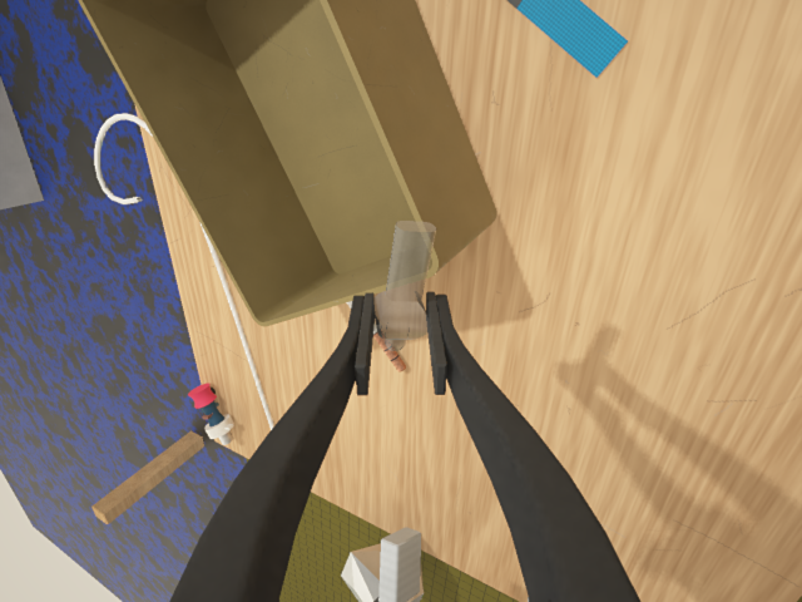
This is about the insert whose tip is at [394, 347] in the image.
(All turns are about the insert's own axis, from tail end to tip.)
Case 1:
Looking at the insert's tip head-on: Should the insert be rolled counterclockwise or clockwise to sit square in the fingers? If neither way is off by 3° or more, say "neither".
counterclockwise
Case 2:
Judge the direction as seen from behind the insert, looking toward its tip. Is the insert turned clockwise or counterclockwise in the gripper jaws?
counterclockwise
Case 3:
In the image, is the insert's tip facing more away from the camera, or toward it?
away
